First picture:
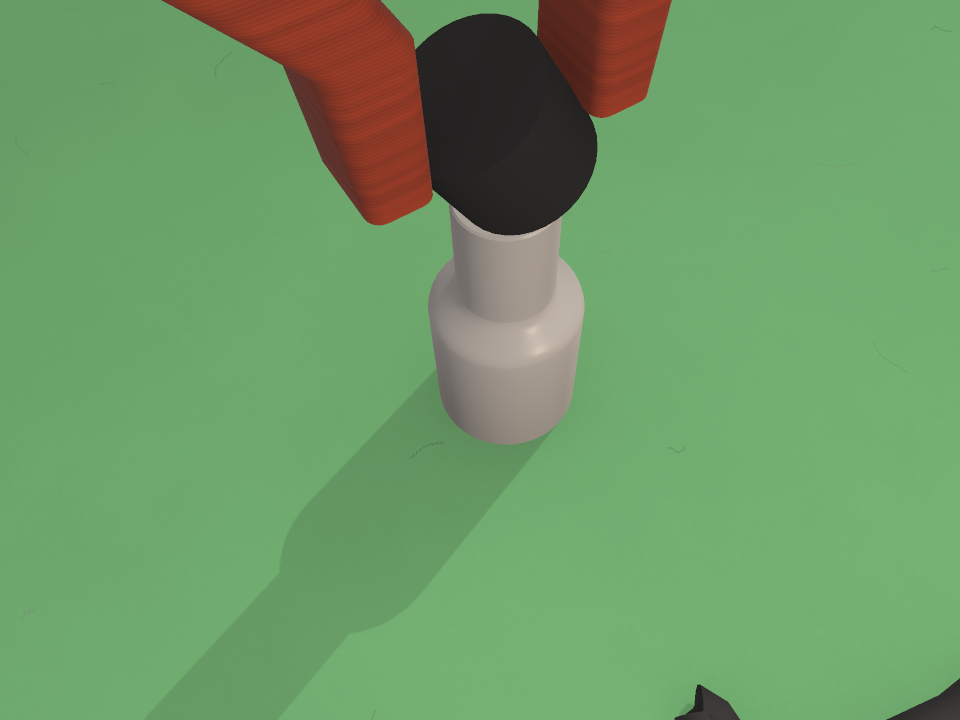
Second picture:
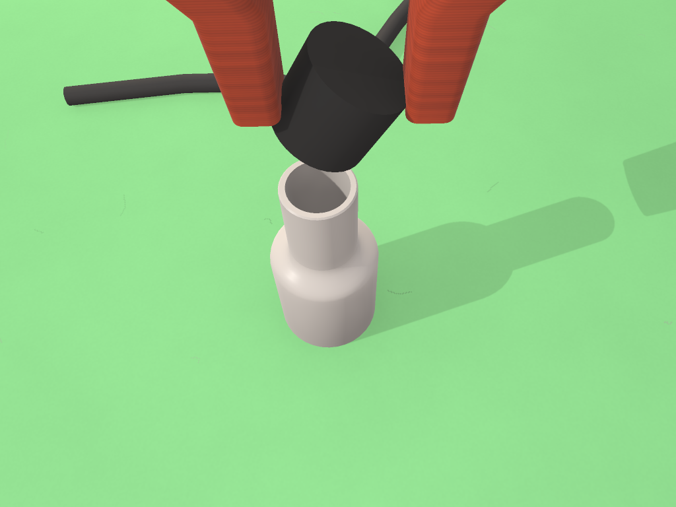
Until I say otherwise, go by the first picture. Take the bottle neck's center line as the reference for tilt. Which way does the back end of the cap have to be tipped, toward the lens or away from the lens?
Away from the lens
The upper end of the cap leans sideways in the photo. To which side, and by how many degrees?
Left, 24°
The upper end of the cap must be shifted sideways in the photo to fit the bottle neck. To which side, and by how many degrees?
Right, 24°
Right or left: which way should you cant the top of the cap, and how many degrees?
Right, 24 degrees
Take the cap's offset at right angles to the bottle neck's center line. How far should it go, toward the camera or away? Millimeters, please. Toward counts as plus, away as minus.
-4.3 mm
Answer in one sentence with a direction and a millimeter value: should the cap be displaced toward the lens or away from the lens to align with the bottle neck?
It should be displaced 4.3 mm away from the lens.
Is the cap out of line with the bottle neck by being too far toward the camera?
Yes
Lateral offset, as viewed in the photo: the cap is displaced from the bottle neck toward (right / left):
Right
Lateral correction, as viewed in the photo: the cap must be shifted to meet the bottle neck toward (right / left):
Left
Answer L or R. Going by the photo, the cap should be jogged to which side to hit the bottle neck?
L
